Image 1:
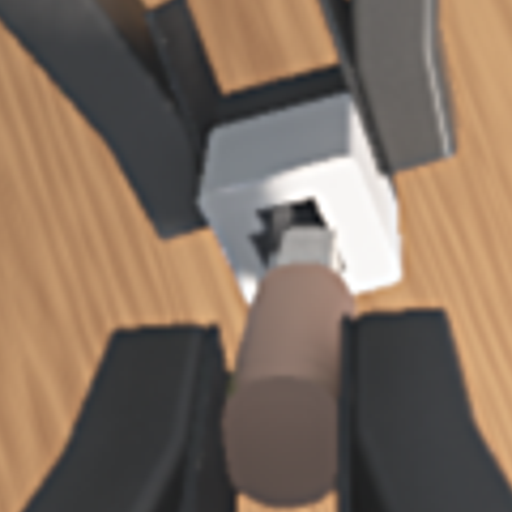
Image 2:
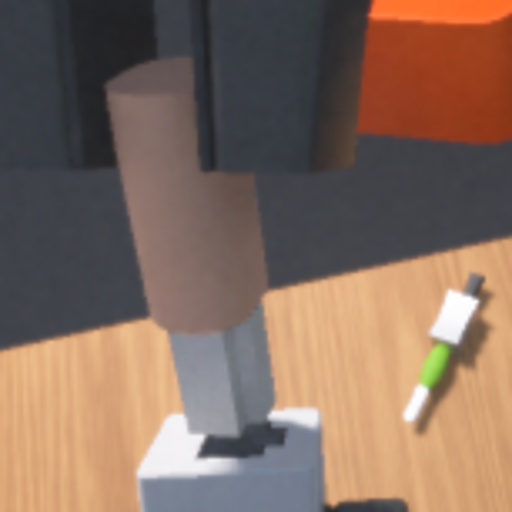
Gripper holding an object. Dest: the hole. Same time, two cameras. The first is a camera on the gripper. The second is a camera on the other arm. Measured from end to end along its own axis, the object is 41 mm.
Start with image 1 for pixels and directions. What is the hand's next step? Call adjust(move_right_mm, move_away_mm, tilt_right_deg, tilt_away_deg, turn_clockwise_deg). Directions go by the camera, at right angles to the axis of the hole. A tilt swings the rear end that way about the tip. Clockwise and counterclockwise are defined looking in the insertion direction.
adjust(-1.9, -2.3, 3, 13, -14)
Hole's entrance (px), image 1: [302, 241]
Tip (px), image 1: [315, 268]
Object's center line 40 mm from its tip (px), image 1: [285, 436]
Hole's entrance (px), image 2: [235, 438]
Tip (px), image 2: [229, 411]
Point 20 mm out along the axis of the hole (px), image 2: [221, 280]
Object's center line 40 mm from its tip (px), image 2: [175, 89]
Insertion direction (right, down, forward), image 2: [0.01, 0.94, 0.33]
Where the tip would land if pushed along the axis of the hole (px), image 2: [231, 430]
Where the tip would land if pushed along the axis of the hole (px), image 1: [316, 255]
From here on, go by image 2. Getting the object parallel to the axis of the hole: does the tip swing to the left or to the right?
Left
